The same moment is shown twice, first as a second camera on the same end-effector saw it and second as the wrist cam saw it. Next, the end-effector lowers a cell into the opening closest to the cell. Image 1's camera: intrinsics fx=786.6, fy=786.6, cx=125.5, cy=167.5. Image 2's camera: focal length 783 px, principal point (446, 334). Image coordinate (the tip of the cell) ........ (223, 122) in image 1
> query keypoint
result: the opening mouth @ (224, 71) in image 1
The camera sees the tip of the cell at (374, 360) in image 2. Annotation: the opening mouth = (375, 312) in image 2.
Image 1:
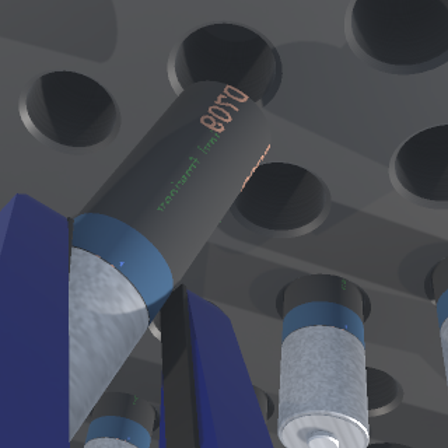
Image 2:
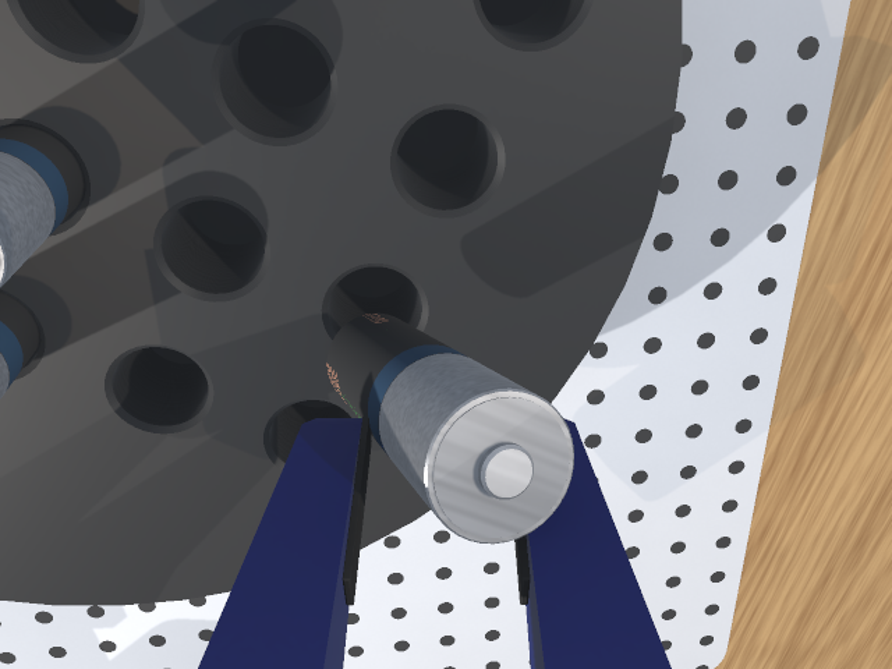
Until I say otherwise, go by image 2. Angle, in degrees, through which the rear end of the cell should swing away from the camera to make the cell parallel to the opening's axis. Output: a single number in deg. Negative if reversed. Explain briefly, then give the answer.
Leading end at (374, 360)
50 mm back along its center line: (503, 468)
If it were straight, that would be at (391, 630)
The difference has a component of 123.5 px towards the camera
At about 8.37 px/mm, that's 123.5 / 8.37 = 14.8 mm
Its rear end leans asin(14.8 / 50) = 17° that way, so its leading end points away from the camera
Answer: 17
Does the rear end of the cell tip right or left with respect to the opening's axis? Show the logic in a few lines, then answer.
Leading end at (374, 360)
50 mm back along its center line: (503, 468)
If it were straight, that would be at (391, 630)
The difference has a component of 119.3 px right
At about 11.1 px/mm, that's 119.3 / 11.1 = 10.7 mm
Its rear end leans asin(10.7 / 50) = 12° that way, so its leading end points left
Answer: Right
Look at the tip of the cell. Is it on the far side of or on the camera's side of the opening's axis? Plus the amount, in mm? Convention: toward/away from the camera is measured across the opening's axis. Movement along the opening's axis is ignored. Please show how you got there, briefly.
Image 2: leading end at (374, 360), opening at (375, 312)
Image 1: leading end at (223, 122), opening at (224, 71)
Let g be the gap along the axis, d the offset away from image 2's camera, and s the offset to the right in image 2
s ≈ -0.6 mm
In image 2 it looks 7.1 mm out along the axis: 0.44 g + 0.9 d = 7.1
In image 1 it looks 6.9 mm out along the axis: 0.54 g - 0.69 d - 0.48 s = 6.9
Solving: g = 13.7 mm, d = 1.2 mm
Answer: 1.2 mm to the far side
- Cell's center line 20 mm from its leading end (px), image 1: (151, 218)
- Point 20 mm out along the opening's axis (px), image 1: (209, 153)
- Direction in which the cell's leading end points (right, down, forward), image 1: [0.52, -0.62, 0.59]
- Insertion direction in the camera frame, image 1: [0.19, -0.63, 0.75]
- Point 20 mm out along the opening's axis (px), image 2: (380, 375)
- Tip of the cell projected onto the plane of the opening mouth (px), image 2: (372, 319)
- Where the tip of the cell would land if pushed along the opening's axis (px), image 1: (232, 69)
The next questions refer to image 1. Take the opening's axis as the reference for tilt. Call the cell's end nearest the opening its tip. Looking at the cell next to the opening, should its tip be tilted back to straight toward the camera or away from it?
Its tip should be tilted back away from the camera.
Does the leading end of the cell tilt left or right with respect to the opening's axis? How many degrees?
20 degrees right
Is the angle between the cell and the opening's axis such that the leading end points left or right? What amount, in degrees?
20 degrees right
